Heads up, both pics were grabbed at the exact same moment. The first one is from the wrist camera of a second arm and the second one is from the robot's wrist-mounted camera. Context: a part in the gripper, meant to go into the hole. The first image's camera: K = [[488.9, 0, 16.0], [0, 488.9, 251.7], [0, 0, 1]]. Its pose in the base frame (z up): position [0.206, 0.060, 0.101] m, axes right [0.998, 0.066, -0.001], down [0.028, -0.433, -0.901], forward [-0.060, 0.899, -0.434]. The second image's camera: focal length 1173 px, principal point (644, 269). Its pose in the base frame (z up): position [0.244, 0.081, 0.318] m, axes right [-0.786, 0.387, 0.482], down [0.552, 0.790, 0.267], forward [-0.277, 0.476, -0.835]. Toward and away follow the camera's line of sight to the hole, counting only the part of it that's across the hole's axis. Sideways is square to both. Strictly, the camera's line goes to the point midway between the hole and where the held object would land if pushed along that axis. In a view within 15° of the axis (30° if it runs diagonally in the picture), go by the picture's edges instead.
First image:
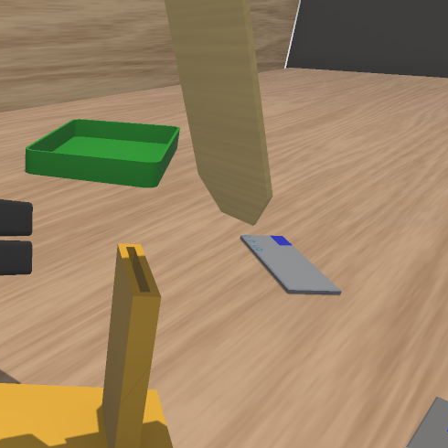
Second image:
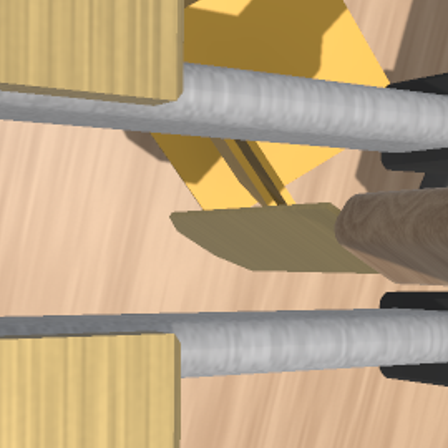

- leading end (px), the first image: (237, 217)
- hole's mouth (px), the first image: (137, 267)
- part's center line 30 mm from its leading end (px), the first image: (214, 77)
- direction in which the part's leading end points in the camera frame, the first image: [0.34, 0.83, 0.45]
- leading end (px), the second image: (196, 242)
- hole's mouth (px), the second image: (263, 176)
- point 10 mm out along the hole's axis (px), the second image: (273, 186)
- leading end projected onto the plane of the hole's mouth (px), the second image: (188, 229)
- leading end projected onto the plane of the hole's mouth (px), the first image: (227, 267)
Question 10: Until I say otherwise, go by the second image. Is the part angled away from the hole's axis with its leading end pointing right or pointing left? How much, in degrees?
left, 16°
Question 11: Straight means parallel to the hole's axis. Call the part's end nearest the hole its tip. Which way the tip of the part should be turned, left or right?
It should be turned to the right.
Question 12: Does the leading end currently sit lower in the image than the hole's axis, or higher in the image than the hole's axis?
lower
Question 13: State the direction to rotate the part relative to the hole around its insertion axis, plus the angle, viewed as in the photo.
clockwise, 21°
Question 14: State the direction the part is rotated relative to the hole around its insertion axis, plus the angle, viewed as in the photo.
counterclockwise, 21°
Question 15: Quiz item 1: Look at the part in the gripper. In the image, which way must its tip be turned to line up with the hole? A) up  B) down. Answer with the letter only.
A
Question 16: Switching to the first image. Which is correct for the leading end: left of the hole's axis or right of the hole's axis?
right
